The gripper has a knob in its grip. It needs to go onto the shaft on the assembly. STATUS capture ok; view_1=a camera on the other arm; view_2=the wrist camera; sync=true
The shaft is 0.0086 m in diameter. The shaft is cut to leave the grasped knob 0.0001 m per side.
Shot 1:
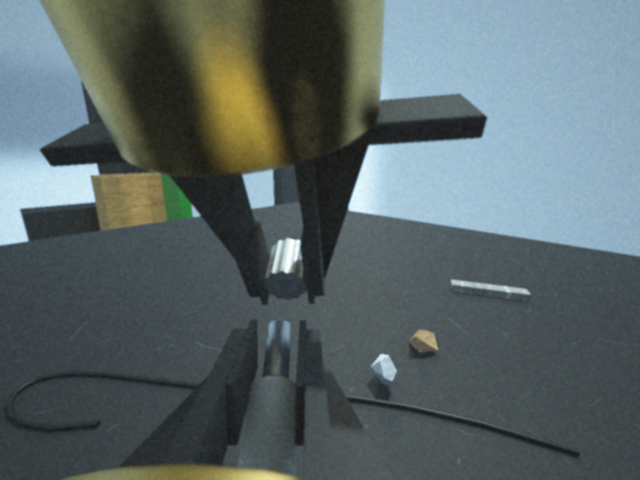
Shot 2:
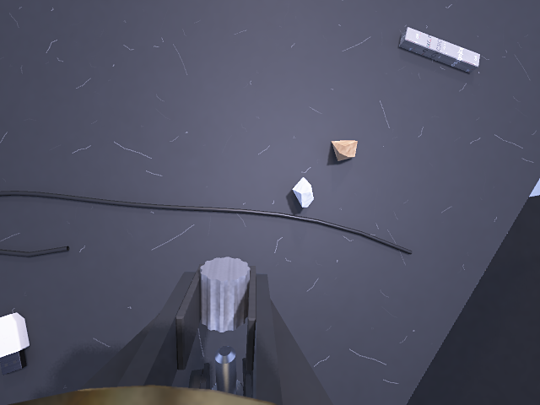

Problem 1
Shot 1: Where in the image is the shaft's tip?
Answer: [280, 322]
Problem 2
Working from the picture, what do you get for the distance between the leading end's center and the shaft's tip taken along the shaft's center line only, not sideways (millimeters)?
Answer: 17.3 mm
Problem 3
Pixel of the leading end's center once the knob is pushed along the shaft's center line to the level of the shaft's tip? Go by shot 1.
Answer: [281, 322]
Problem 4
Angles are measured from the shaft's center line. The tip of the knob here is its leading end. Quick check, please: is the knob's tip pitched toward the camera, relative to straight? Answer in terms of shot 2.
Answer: Yes
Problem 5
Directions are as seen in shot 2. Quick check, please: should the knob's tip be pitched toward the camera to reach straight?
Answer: No
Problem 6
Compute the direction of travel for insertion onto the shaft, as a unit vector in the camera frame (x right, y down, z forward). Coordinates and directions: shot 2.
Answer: [-0.01, 0.96, 0.29]
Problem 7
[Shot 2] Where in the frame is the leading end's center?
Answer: [224, 315]
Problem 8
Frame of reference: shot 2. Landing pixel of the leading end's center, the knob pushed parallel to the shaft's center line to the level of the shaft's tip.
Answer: [226, 350]
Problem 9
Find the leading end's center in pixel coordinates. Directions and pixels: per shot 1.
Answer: [285, 286]
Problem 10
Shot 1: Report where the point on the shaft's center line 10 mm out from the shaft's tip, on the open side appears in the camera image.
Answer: [282, 300]
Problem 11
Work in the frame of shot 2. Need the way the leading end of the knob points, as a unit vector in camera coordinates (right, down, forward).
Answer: [-0.06, 0.97, 0.24]
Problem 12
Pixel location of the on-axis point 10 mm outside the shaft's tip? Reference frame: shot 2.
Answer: [224, 330]
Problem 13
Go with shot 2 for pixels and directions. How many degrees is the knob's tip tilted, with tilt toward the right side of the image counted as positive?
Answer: -3.2°
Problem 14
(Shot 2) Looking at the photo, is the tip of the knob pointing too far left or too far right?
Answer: It's pointing too far left.
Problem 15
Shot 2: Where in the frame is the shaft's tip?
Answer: [225, 350]
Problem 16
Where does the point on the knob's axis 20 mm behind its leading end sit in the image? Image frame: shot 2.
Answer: [225, 268]
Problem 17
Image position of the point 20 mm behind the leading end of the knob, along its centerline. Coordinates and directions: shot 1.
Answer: [290, 253]
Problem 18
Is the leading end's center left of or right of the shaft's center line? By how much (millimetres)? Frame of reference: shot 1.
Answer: right, 0.5 mm
